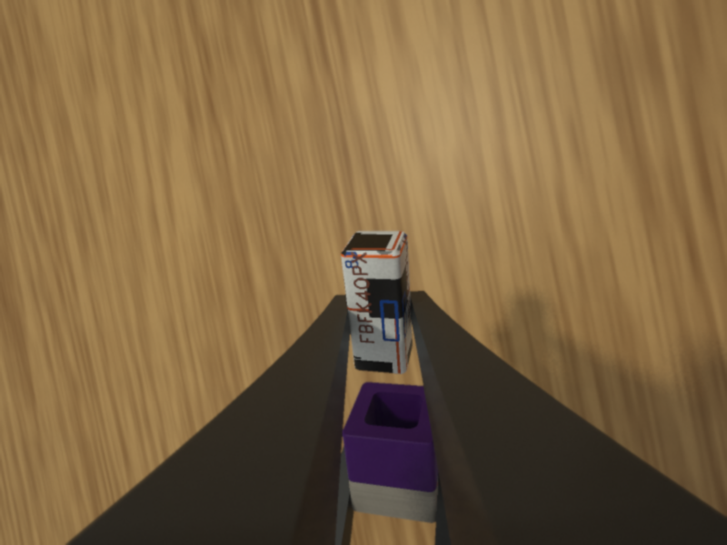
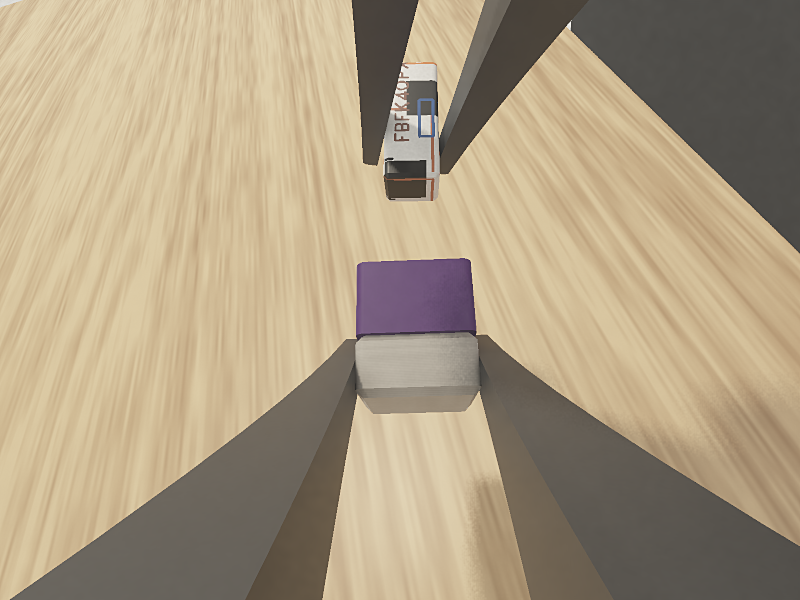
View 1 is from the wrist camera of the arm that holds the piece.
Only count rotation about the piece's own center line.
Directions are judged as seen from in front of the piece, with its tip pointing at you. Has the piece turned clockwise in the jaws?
No

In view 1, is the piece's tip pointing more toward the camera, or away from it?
Away

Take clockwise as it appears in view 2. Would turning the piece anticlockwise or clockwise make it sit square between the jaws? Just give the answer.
Clockwise

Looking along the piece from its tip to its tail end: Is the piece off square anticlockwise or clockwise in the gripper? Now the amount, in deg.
13 deg anticlockwise

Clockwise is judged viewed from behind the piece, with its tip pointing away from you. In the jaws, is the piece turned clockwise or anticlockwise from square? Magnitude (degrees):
13 deg clockwise
